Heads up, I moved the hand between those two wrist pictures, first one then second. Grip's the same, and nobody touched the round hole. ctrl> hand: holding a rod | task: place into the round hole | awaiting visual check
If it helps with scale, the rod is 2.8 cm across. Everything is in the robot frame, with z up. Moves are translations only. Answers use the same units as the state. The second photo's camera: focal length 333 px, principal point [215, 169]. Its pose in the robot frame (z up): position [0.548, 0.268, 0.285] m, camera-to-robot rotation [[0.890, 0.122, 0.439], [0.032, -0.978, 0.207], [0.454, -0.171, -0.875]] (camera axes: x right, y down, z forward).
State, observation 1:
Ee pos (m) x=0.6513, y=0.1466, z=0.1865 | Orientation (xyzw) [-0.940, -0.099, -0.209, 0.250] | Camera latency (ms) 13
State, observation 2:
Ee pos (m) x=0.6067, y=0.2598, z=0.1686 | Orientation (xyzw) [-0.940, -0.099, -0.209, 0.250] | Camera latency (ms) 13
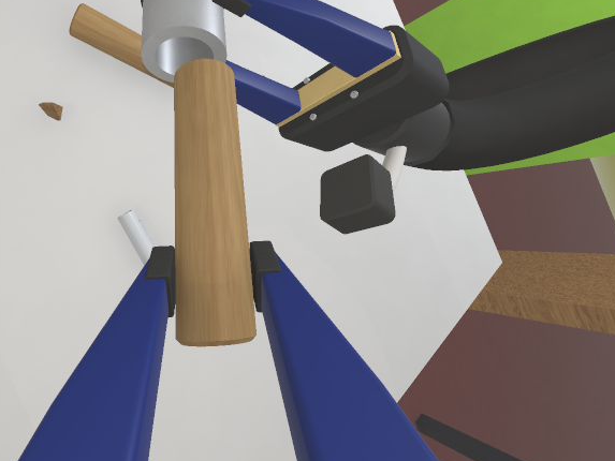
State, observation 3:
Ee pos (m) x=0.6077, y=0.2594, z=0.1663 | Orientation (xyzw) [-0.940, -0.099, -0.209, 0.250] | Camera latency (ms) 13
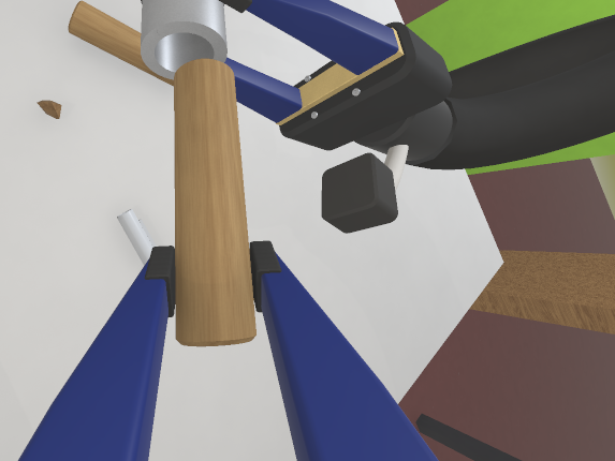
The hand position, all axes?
x=0.6077, y=0.2594, z=0.1663
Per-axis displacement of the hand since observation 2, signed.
x=0.0010, y=-0.0004, z=-0.0023
